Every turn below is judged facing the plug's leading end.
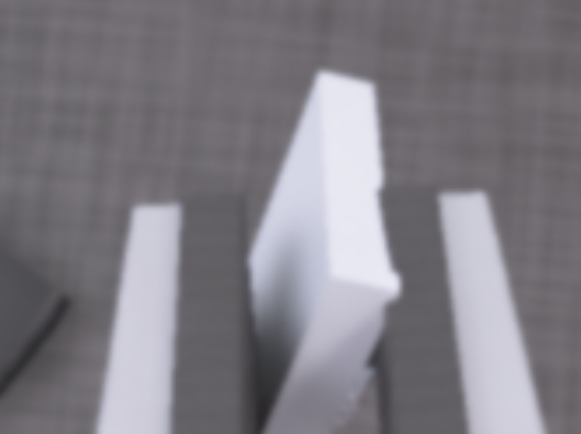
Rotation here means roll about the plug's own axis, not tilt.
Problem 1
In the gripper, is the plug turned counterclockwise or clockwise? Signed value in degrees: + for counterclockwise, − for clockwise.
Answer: 19.3
